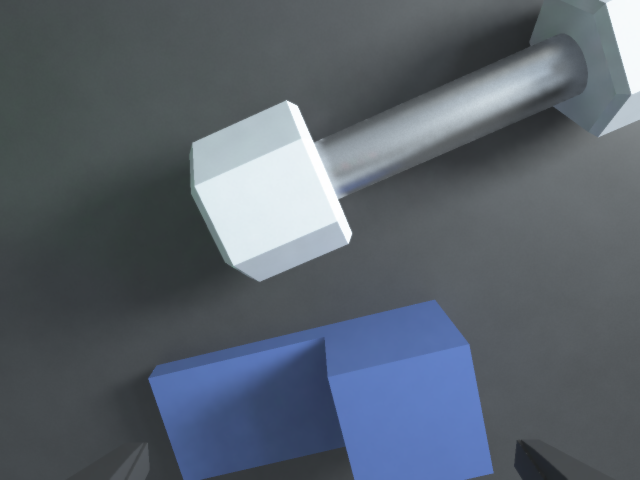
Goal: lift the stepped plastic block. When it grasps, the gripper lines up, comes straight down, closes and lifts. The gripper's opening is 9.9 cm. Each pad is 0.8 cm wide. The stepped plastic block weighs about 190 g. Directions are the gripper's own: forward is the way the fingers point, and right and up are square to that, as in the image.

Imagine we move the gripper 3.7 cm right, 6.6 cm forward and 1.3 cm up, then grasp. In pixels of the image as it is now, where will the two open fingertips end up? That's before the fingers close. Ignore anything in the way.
(293, 318) and (539, 317)

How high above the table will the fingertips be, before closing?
3.5 cm

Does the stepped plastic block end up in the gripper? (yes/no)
no

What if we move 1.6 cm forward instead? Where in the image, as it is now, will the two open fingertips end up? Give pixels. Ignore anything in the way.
(166, 421) and (493, 419)

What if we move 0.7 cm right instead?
(175, 455) and (540, 452)

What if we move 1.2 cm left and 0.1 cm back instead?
(102, 458) and (473, 455)
